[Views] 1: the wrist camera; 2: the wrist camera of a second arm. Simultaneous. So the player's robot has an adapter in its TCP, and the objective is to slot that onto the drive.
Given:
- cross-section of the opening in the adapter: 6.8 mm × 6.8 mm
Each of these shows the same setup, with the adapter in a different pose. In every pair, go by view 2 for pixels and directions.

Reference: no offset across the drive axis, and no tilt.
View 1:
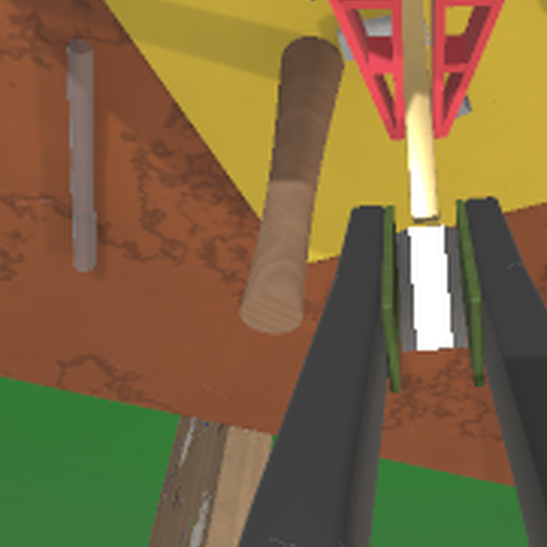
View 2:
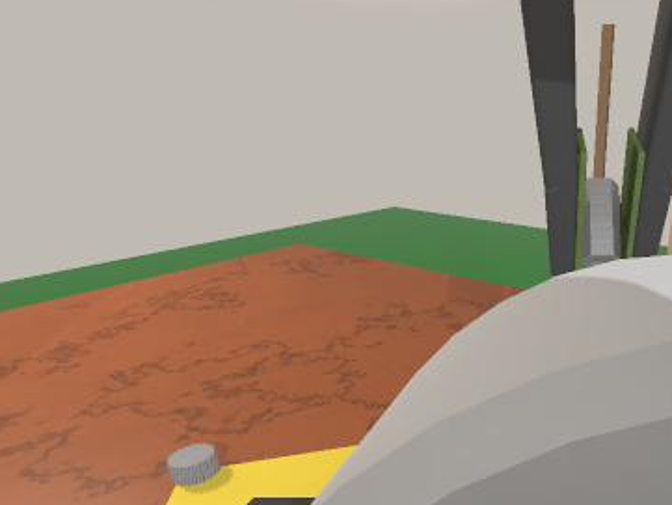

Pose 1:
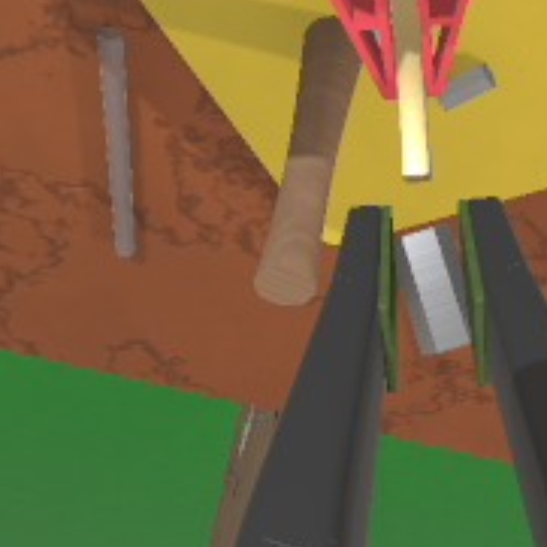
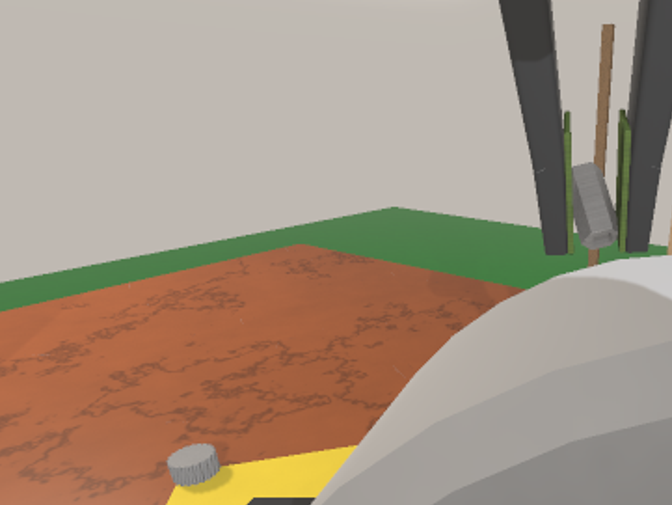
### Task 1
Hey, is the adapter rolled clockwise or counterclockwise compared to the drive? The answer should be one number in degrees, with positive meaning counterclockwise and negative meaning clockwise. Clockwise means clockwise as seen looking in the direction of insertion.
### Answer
-4
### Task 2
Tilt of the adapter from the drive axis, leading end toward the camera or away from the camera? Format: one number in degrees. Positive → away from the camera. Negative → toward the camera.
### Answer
-6
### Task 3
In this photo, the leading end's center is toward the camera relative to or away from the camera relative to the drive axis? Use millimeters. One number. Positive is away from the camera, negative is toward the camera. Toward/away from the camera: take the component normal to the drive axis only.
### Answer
4
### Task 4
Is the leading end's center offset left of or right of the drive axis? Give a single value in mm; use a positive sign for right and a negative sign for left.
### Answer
1
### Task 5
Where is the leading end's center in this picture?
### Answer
[601, 239]
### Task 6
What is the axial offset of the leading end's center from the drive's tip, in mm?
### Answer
12

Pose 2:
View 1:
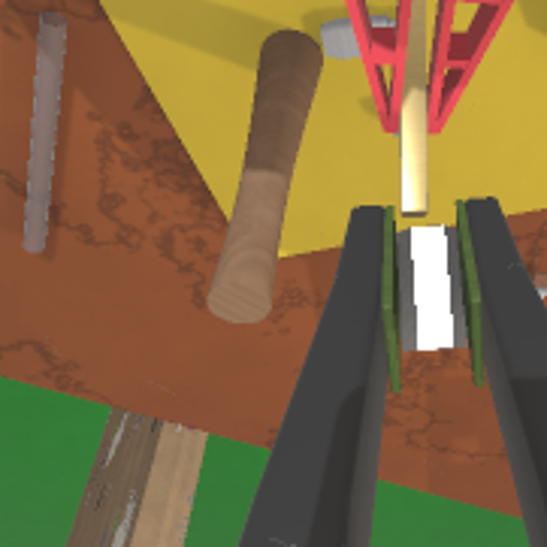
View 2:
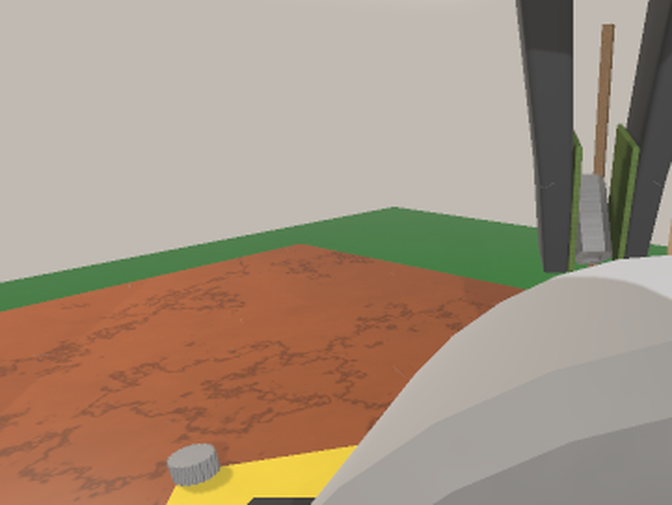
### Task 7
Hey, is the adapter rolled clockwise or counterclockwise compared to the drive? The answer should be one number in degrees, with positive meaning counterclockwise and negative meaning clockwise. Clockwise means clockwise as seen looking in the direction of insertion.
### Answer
2
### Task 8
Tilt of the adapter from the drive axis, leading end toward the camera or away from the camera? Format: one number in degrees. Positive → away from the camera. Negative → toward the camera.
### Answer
0
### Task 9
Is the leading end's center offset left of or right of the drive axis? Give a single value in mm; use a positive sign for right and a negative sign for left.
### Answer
-3
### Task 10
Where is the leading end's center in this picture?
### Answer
[591, 258]
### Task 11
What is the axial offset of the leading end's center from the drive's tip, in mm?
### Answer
4

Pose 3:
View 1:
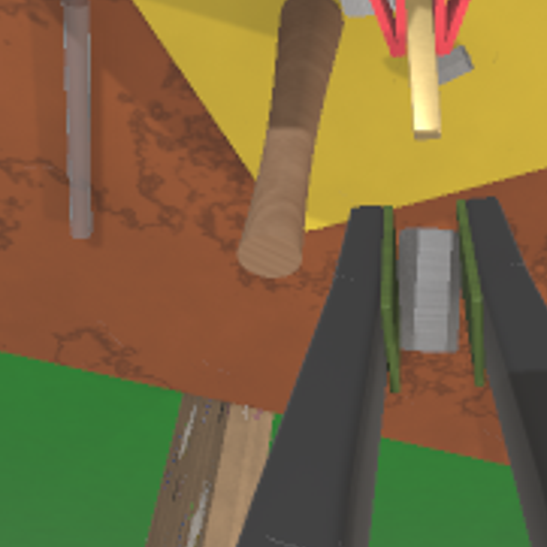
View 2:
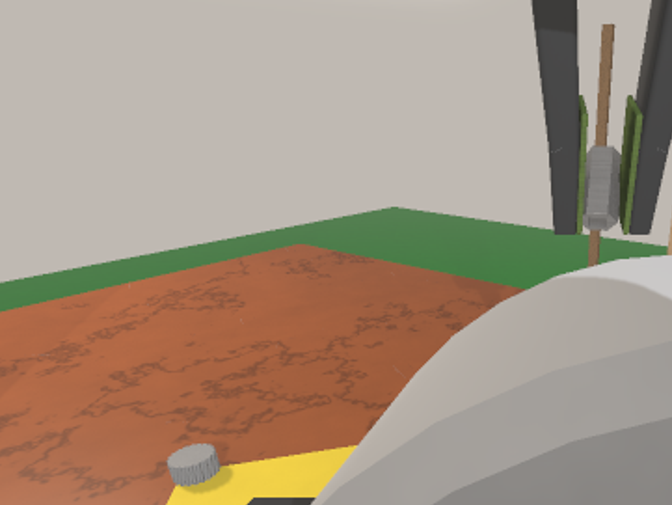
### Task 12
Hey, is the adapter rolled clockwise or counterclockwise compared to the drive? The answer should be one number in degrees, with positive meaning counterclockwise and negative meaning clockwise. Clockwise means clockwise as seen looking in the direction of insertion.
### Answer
-8
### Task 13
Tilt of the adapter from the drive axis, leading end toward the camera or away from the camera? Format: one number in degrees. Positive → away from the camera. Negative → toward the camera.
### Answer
-5
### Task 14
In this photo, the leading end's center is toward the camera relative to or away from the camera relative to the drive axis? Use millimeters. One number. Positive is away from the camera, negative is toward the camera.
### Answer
9
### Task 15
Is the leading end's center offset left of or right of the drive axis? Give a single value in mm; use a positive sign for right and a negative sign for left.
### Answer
-1
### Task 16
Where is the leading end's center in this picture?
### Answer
[597, 222]
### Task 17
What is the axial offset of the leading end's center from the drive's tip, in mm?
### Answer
20

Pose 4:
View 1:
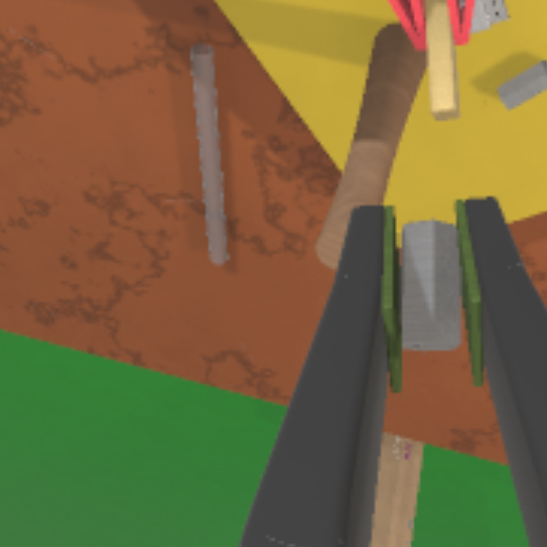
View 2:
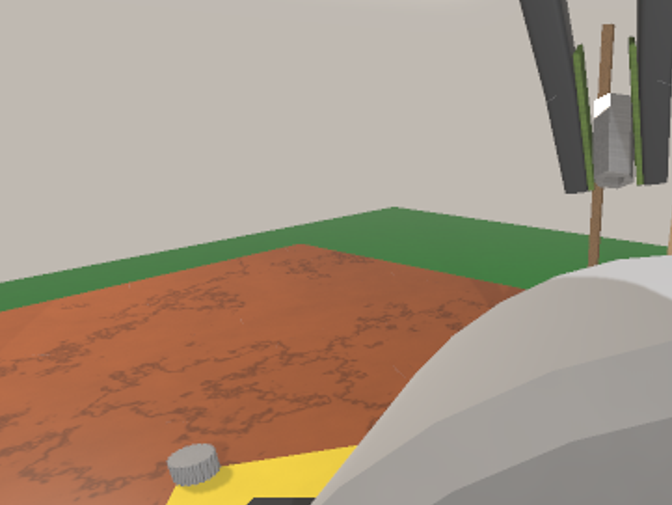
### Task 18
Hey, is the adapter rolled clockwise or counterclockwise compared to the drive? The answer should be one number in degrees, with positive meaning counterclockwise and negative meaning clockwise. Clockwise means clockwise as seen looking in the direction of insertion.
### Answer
9
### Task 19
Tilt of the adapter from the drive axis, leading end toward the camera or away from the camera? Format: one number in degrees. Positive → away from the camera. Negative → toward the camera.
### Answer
4
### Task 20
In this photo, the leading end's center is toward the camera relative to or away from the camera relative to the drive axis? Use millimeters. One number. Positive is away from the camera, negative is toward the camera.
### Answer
-3
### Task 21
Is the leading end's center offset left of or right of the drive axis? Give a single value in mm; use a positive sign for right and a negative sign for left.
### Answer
5
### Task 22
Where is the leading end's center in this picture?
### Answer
[613, 180]
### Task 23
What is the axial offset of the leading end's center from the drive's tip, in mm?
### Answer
29
